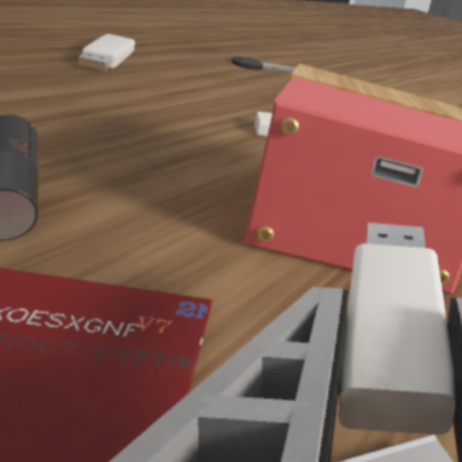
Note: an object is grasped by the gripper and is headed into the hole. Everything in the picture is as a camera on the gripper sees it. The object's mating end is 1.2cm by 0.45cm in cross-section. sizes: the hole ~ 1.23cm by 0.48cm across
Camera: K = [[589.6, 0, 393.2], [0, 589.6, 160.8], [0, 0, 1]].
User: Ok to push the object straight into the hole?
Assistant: Not yet. Turn the object 10.3° clockwise, as seen from its tail end. Move the object 0.9 mm right and 0.8 mm to the near side. Then push it straight in.

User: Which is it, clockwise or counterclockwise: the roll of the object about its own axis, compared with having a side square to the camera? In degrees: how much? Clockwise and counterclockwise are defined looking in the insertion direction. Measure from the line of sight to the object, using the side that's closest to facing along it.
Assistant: 5.8° clockwise
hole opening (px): (397, 171)
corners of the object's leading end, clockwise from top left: (367, 222), (423, 226), (421, 245), (366, 241)
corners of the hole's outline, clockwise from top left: (377, 157), (421, 169), (416, 185), (373, 174)
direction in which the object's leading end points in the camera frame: [0.00, -0.33, 0.94]
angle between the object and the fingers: 0.0°
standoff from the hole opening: 36.8 mm
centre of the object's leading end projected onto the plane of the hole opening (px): (393, 174)
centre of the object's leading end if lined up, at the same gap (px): (398, 230)
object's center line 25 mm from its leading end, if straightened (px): (395, 297)
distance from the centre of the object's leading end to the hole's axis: 1.2 mm
